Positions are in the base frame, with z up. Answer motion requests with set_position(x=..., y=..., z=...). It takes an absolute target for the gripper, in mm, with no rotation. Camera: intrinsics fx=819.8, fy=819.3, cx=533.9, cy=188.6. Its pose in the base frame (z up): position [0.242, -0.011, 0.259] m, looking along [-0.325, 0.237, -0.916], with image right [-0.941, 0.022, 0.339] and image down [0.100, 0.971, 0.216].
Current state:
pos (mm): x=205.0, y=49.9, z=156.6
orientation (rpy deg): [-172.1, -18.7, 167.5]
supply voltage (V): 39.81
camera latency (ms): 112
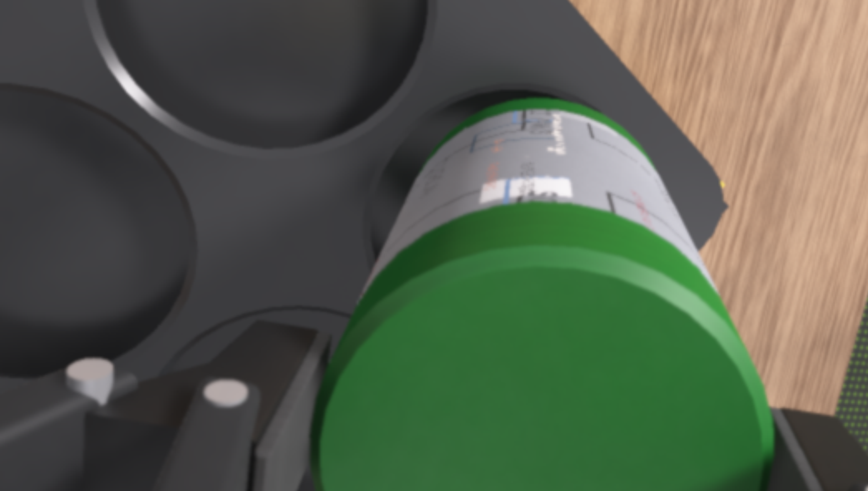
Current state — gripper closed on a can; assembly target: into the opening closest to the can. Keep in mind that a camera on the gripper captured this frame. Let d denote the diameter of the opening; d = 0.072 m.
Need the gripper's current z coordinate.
156.6 mm
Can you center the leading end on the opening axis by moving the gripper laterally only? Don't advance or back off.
set_position(x=209.7, y=54.8, z=155.6)
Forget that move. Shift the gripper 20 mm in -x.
set_position(x=185.0, y=49.9, z=156.6)
